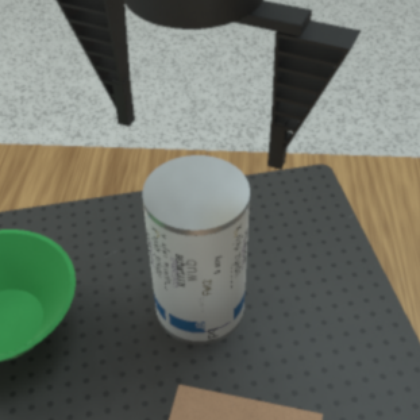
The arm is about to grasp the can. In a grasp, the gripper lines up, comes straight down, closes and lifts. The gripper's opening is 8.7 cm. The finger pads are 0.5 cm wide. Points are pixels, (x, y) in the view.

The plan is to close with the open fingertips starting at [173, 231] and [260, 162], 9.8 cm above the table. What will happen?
A finger hits the can on the way in.
